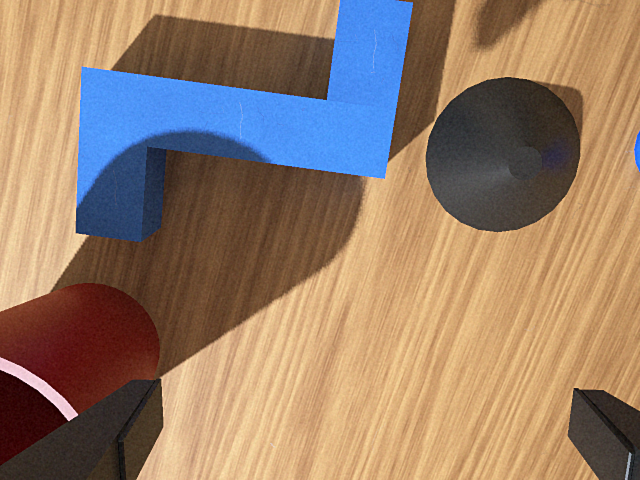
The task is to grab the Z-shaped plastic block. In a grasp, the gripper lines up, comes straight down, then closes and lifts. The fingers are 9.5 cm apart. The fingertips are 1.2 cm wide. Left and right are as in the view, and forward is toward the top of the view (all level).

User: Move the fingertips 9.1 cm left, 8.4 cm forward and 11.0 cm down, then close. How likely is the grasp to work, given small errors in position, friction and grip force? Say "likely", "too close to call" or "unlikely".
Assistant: unlikely
